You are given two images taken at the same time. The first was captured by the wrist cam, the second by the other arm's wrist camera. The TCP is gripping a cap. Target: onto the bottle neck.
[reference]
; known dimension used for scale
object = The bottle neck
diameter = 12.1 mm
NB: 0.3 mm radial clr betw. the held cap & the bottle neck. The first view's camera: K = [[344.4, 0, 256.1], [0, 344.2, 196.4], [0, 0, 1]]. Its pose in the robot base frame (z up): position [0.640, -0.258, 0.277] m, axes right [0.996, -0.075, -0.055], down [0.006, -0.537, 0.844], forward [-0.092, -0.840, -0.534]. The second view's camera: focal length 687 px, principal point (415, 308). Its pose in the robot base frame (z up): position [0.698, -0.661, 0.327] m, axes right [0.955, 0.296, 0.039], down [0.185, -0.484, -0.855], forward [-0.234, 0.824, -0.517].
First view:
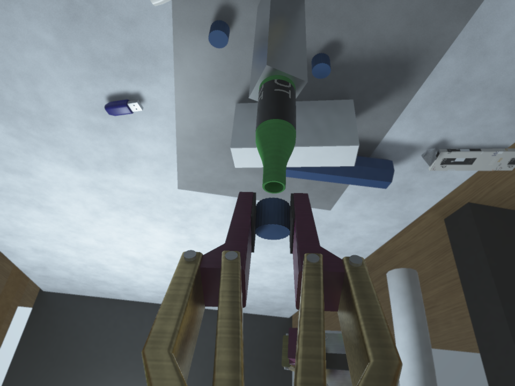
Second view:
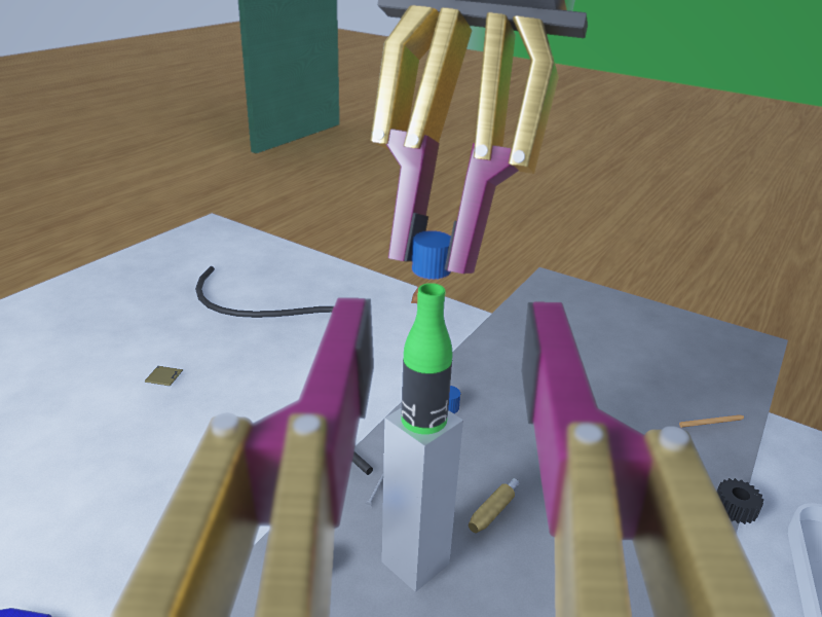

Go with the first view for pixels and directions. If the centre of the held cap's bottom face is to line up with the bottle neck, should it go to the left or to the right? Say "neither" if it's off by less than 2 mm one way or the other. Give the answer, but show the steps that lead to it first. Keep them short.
Leading end at (273, 206), bottle neck at (274, 187)
Gap along the axis ≈ 10.5 mm
Pushed straight on, it lands at (273, 189)
Its miss has a component of 0.2 px to the left
Scale that way ≈ 1.94 px/mm
Offset = 0.2 / 1.94 = 0.1 mm
=> neither
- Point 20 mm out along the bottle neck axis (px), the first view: (272, 221)
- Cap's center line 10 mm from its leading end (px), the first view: (272, 224)
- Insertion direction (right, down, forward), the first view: [0.05, -0.84, 0.53]
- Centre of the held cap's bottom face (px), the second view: (431, 269)
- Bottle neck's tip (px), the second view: (431, 289)
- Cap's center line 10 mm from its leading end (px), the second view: (433, 248)
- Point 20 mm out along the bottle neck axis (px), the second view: (434, 248)
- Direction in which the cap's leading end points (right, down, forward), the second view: [-0.05, 0.85, 0.52]
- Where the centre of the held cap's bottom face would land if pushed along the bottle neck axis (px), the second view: (430, 290)
